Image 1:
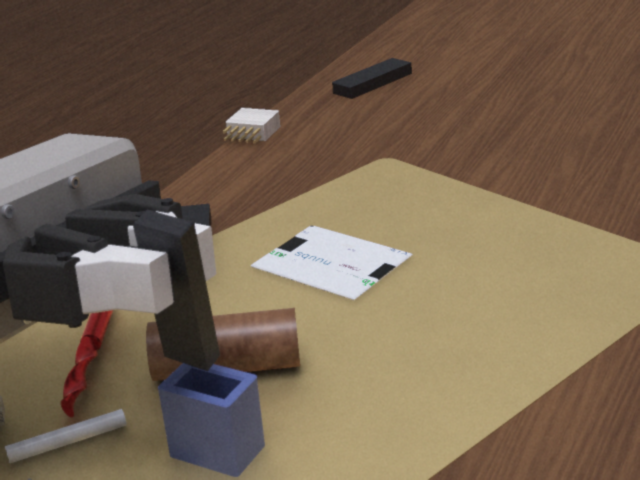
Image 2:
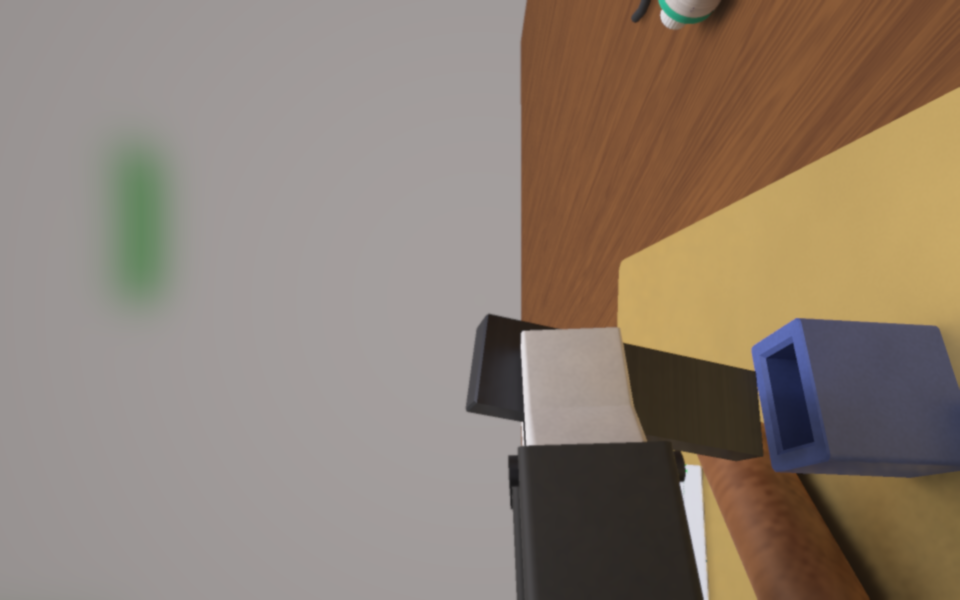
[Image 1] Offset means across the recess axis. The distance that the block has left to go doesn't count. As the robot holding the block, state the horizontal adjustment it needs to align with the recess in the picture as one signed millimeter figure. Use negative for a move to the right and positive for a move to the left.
-4.0 mm
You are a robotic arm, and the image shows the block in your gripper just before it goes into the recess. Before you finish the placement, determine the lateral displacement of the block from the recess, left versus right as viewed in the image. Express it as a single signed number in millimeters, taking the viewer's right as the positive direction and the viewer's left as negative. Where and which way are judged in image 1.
-4.0 mm
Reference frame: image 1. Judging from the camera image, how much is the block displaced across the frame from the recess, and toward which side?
4.0 mm toward the left
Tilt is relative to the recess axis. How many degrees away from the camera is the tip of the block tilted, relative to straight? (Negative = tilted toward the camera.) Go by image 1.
11.6°
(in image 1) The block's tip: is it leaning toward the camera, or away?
away
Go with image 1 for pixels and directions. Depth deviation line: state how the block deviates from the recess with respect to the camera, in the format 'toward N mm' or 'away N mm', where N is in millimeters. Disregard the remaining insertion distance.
away 3.2 mm
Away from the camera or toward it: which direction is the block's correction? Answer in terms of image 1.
Toward the camera.
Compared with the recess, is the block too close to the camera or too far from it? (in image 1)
Too far
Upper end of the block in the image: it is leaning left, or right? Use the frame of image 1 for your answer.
left
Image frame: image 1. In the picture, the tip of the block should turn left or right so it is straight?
left
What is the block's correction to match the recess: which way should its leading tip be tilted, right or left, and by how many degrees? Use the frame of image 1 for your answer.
Left, 2.4 degrees
